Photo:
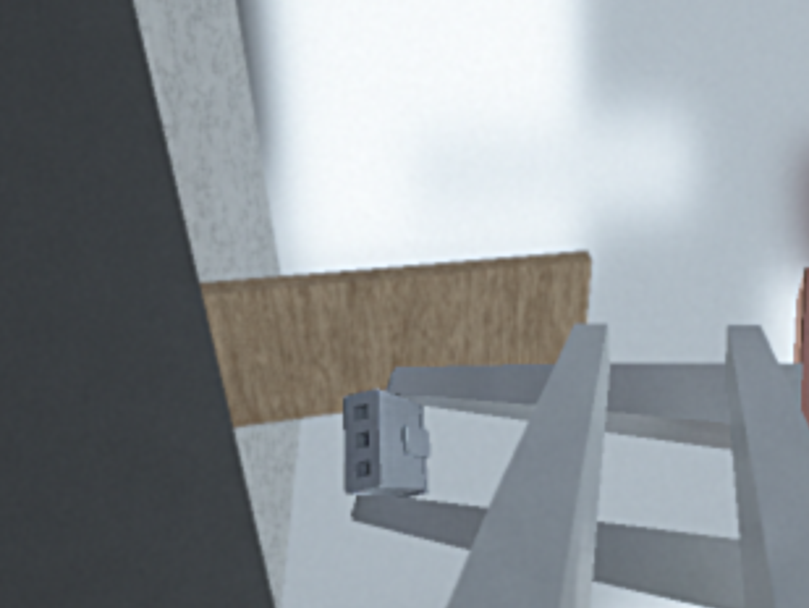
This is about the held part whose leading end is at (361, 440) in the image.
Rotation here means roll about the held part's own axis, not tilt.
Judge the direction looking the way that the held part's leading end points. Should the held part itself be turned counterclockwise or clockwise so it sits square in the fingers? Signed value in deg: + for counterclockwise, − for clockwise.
18

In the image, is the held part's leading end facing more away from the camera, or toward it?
Toward

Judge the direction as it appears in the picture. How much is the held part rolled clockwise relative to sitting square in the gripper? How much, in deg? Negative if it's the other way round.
-18

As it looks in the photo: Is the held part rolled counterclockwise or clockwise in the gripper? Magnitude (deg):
18 degrees counterclockwise

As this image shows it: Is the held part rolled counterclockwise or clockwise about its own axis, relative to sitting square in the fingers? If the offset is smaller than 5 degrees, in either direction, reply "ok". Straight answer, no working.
Counterclockwise
